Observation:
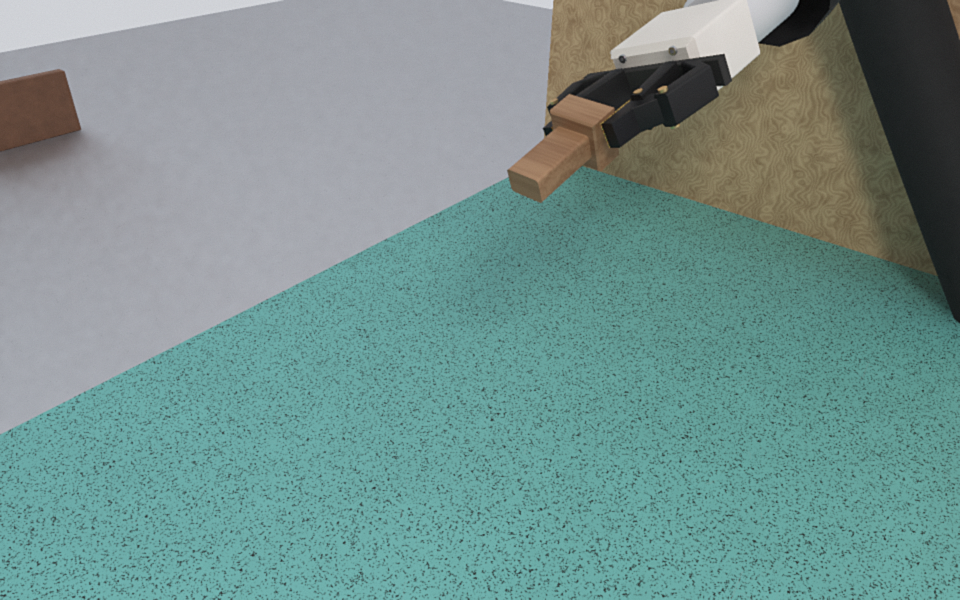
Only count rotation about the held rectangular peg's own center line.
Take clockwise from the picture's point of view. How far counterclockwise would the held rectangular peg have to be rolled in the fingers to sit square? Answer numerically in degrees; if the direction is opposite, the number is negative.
20.0
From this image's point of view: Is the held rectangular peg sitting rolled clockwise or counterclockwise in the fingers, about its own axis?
clockwise
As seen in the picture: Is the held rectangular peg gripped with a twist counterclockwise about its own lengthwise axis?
no
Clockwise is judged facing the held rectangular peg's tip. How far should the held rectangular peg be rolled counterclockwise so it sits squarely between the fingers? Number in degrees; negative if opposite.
20.0
